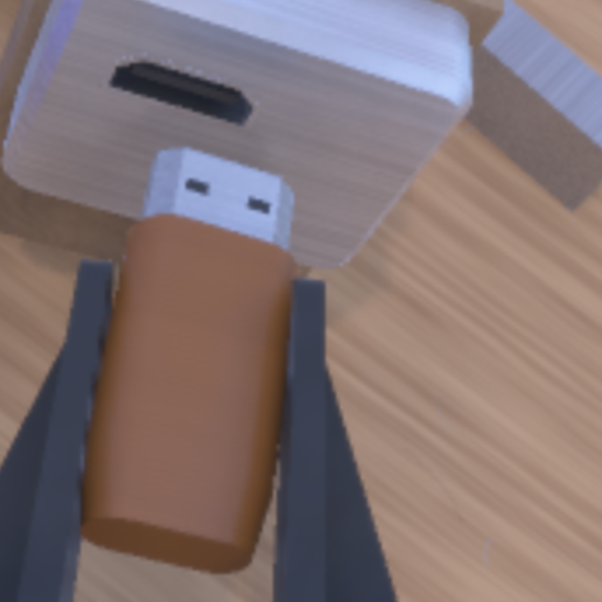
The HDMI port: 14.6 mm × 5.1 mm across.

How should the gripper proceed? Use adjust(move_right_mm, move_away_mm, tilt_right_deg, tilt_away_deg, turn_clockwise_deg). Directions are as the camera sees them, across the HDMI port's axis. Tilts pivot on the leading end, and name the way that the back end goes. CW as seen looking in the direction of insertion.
adjust(-5.0, -0.8, 3, -2, 1)
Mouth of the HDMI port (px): [184, 90]
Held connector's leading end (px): [226, 173]
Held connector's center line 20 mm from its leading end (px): [197, 351]
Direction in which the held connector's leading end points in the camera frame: [0.09, -0.78, 0.61]
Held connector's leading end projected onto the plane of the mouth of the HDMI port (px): [233, 101]
